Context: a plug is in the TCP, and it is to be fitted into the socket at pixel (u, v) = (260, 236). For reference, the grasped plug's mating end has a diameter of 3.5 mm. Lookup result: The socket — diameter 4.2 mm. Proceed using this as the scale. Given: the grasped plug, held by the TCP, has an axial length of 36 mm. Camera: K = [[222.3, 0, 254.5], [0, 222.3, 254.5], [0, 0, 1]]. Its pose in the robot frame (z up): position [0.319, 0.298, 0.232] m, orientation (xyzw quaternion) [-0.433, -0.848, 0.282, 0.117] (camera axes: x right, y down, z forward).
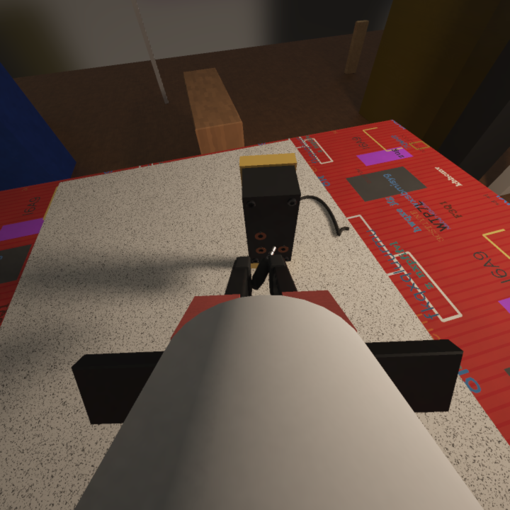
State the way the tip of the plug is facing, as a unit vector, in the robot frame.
[-0.98, -0.21, 0.02]
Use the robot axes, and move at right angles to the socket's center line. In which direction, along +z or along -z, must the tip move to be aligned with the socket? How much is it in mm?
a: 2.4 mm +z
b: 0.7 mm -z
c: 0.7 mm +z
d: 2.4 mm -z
d
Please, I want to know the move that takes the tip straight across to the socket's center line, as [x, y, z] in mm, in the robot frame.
[5.9, -7.5, -2.4]
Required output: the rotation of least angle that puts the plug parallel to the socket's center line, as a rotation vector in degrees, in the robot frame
[1, -1, 26]
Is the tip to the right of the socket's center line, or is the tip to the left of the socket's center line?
Right
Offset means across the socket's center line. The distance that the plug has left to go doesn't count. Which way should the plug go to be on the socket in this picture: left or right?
left
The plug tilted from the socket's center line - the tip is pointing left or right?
Right
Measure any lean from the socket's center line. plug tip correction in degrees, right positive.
-26.1
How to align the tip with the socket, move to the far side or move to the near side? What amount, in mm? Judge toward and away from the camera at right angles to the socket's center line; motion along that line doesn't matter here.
Far side, 1.9 mm
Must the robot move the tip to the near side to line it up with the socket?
No
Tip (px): [274, 247]
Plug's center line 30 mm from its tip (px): [257, 280]
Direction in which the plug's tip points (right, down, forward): [0.41, -0.76, 0.50]
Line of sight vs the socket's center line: 49.8°
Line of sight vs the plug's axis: 55.9°
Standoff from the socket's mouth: 13.3 mm
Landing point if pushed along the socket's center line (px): [272, 233]
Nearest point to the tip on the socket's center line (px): [261, 249]
